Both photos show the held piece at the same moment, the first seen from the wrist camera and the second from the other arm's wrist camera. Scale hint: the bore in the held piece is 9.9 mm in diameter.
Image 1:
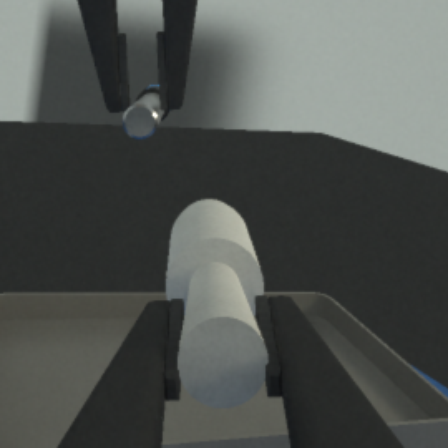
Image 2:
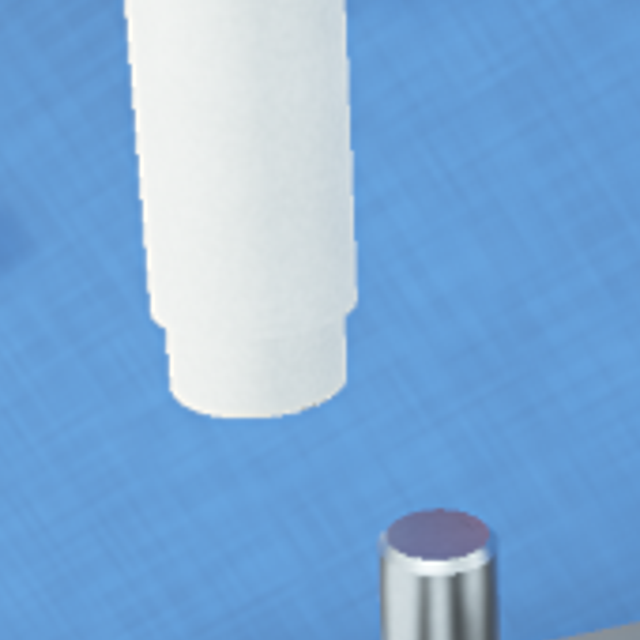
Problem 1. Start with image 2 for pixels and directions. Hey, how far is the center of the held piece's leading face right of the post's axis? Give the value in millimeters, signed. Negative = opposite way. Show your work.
Leading end at [259, 382], post at [437, 534]
Gap along the axis ≈ 0.2 mm
Pushed straight on, it lands at [259, 383]
Its miss has a component of 168.6 px left
Scale that way ≈ 11.89 px/mm
Offset = 168.6 / 11.89 = 14.2 mm
Final answer: -14.2
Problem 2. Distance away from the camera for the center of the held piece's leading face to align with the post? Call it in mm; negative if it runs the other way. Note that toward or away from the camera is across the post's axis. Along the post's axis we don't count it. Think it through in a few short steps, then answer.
Leading end at [259, 382], post at [437, 534]
Gap along the axis ≈ 0.2 mm
Pushed straight on, it lands at [259, 383]
Its miss has a component of 157.7 px away from the camera
Scale that way ≈ 5.3 px/mm
Offset = 157.7 / 5.3 = 29.8 mm
Final answer: -29.8
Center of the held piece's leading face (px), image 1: [208, 231]
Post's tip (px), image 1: [139, 121]
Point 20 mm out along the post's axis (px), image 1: [132, 130]
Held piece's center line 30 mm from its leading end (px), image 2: [240, 67]
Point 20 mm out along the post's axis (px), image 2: [431, 281]
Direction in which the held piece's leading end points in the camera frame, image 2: [0.03, 0.96, 0.28]
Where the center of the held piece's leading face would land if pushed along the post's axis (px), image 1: [208, 231]
